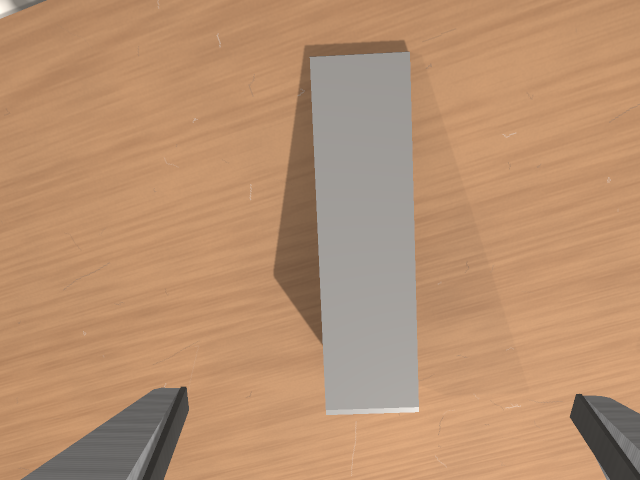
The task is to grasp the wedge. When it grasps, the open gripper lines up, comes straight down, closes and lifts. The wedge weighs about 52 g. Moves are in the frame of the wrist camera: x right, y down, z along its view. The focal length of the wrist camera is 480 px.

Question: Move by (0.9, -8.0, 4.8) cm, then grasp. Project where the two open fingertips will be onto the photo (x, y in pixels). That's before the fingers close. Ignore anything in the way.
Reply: (271, 32) and (508, 36)

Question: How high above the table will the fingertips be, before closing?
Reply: 1.5 cm

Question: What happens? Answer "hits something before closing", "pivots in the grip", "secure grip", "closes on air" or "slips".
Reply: closes on air

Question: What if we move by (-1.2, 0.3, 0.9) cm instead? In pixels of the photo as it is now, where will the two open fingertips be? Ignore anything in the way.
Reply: (135, 401) and (480, 407)

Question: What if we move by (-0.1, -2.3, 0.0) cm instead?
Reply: (182, 254) and (566, 261)

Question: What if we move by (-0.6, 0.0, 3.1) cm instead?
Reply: (198, 352) and (471, 357)
